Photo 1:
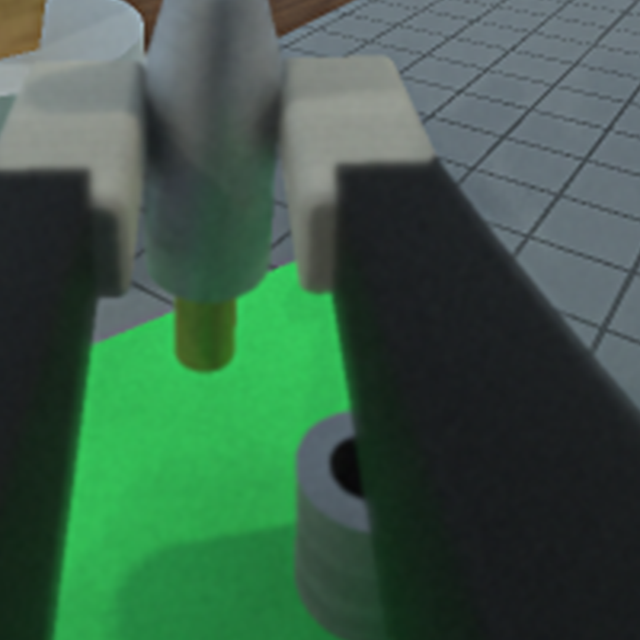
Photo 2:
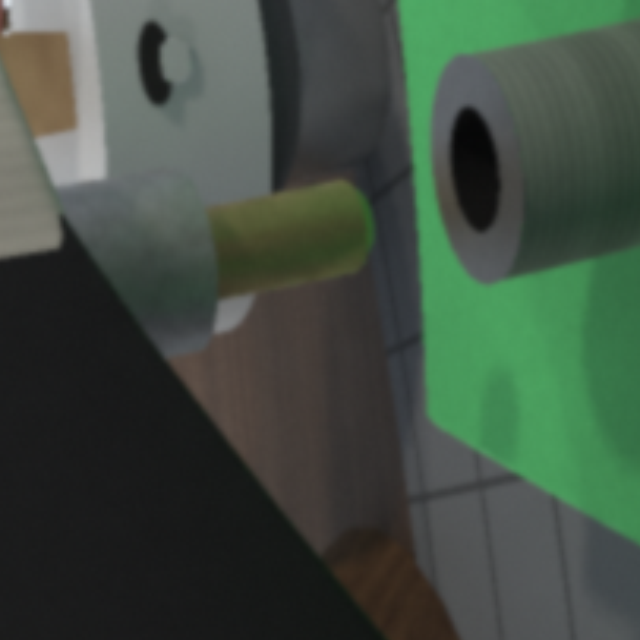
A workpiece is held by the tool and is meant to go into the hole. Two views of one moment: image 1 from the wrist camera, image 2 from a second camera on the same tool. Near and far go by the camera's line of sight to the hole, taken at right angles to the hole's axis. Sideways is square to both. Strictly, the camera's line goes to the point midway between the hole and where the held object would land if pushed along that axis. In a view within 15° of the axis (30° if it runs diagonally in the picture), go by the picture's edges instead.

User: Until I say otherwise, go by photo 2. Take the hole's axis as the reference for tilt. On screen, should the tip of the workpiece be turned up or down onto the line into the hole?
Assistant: down
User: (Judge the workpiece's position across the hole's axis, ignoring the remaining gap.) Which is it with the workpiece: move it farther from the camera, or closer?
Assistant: Move it closer to the camera, 18 mm.
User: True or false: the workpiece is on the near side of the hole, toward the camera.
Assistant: False
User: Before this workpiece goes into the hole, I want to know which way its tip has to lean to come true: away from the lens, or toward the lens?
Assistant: Toward the lens
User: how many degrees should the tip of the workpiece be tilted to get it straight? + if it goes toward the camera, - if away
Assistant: +5°
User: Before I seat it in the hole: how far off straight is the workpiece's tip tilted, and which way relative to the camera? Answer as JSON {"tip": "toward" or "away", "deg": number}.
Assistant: {"tip": "away", "deg": 5}
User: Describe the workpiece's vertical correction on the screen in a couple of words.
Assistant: Move it up
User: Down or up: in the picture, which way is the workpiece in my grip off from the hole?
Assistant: down
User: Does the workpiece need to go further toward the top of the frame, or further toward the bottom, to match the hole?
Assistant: Further toward the top
